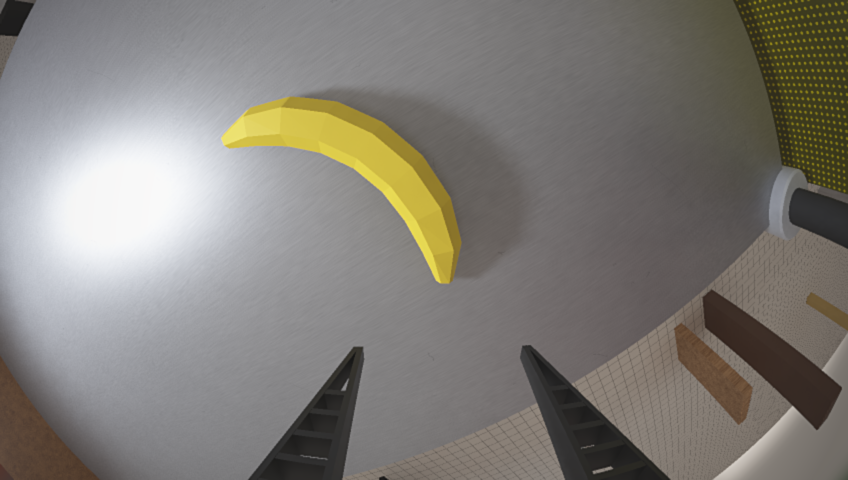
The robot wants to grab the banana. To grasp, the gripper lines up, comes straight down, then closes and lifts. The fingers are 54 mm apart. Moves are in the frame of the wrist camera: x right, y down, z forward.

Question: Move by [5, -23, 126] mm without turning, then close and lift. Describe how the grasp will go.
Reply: It slips out of the fingers as they lift.

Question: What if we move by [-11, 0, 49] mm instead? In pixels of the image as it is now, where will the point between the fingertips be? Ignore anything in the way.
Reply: [414, 320]

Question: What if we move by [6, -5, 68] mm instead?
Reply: [447, 302]

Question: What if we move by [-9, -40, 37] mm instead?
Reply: [419, 236]

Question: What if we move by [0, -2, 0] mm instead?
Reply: [444, 348]

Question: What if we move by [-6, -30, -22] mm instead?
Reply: [428, 274]

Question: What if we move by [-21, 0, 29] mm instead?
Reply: [390, 331]

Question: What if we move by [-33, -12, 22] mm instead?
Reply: [358, 305]

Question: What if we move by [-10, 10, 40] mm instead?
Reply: [416, 345]
